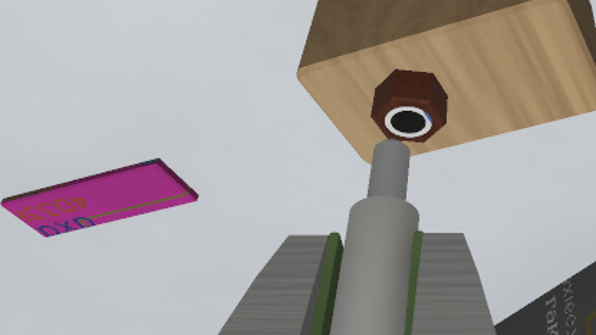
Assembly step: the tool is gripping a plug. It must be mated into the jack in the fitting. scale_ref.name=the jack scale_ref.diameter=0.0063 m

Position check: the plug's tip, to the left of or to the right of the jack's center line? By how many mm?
left, 2.1 mm
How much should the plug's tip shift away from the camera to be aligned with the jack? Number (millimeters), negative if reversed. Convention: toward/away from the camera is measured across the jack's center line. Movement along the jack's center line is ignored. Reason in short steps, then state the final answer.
Leading end at (392, 146), jack at (408, 122)
Gap along the axis ≈ 12.8 mm
Pushed straight in, it lands at (400, 81)
Its miss has a component of 39.8 px nearer to the camera
Scale that way ≈ 3.86 px/mm
Offset = 39.8 / 3.86 = 10.3 mm
Final answer: 10.3
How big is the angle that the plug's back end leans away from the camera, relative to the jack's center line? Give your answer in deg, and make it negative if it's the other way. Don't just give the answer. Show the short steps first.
If it were straight, the plug would be seen about 54° from end-on
It's seen about 55° from end-on
Its back end leans 55 - 54 = 1° further from the camera, so its leading end points nearer to the camera
Final answer: 1
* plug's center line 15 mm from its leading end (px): (381, 243)
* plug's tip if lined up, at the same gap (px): (401, 187)
